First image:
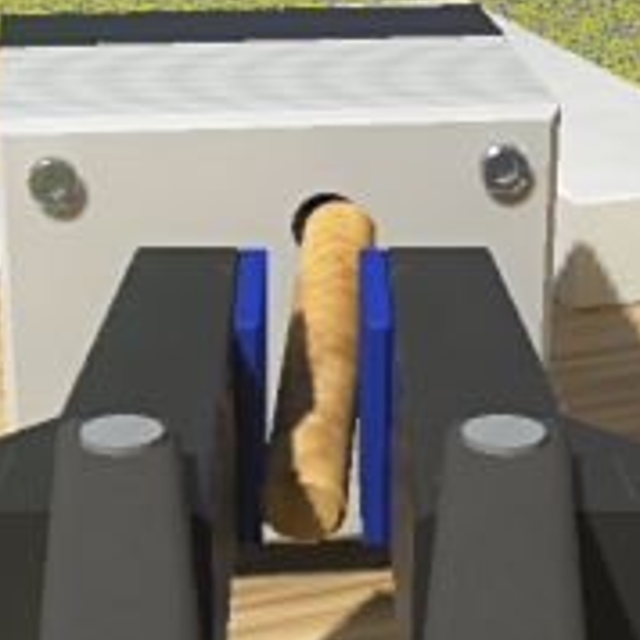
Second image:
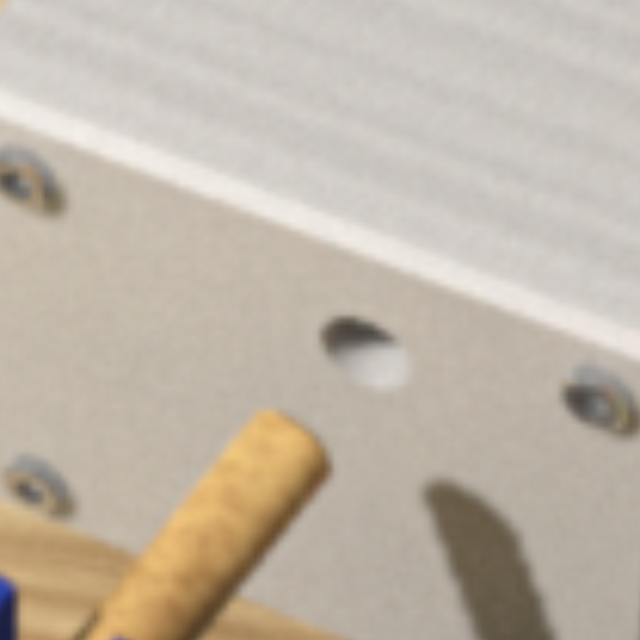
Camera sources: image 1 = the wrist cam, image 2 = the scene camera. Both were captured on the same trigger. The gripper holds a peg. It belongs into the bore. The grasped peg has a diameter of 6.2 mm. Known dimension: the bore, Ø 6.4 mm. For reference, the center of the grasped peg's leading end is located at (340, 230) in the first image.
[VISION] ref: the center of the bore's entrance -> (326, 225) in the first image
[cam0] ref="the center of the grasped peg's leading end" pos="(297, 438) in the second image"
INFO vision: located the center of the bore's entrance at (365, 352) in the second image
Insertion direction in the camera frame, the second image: [0.44, -0.71, 0.55]
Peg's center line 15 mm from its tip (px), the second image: (156, 615)
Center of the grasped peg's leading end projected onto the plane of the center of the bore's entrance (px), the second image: (367, 322)
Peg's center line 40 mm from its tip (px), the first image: (303, 500)
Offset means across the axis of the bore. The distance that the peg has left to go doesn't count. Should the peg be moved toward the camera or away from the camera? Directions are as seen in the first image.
away from the camera
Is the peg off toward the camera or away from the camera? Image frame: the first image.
toward the camera
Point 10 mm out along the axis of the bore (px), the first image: (339, 262)
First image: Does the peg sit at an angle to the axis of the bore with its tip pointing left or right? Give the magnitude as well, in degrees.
Right, 13 deg
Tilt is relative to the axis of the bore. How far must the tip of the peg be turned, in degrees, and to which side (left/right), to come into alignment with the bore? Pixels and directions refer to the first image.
13 degrees, left
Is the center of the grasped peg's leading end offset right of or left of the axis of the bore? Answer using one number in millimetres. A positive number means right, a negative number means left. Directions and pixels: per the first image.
+1.1
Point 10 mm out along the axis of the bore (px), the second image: (299, 463)
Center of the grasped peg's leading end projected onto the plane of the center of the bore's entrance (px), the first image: (326, 194)
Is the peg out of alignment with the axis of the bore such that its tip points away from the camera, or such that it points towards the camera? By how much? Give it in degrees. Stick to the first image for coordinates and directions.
Towards, 6 deg
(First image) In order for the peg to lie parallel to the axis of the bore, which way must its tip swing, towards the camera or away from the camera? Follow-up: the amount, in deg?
Away, 6 deg
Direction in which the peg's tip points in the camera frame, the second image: [0.59, -0.73, 0.35]
